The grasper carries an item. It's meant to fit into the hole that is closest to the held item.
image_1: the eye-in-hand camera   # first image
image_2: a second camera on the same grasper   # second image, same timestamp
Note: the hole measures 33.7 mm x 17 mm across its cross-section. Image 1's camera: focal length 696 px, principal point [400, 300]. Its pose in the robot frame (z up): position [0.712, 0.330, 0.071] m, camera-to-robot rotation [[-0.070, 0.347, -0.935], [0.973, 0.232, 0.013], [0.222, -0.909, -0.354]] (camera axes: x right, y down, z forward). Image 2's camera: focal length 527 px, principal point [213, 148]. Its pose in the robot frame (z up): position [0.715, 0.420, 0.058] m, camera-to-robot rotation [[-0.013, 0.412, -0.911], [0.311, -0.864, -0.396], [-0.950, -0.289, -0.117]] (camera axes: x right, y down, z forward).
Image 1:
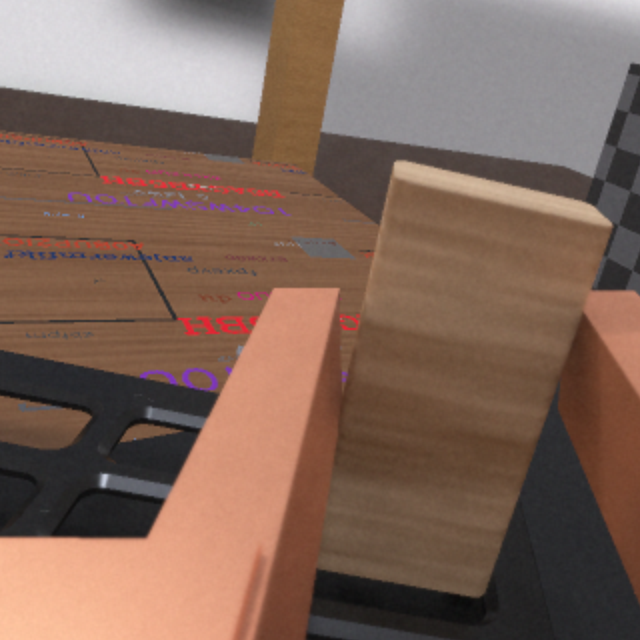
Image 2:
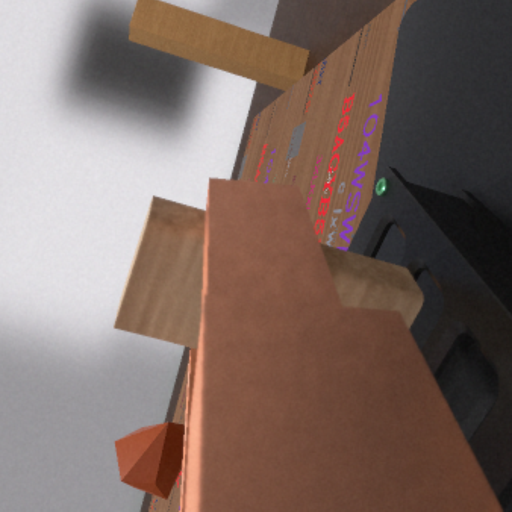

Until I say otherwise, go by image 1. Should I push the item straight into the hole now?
Yes. It's lined up and straight, so push it straight in.

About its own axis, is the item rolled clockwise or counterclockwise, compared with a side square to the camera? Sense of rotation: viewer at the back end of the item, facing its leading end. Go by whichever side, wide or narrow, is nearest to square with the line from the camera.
counterclockwise
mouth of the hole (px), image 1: [394, 566]
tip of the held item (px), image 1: [397, 553]
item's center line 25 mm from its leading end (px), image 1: [431, 435]
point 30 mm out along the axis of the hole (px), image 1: [434, 424]
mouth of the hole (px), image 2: [398, 333]
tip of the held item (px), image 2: [388, 329]
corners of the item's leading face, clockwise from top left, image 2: [404, 263], [426, 298], [371, 397], [356, 355]
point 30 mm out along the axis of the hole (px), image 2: [288, 303]
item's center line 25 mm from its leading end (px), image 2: [296, 305]
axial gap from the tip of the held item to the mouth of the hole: 2.8 mm
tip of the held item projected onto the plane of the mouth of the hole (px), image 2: [398, 332]
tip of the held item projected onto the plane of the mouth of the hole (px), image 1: [394, 565]
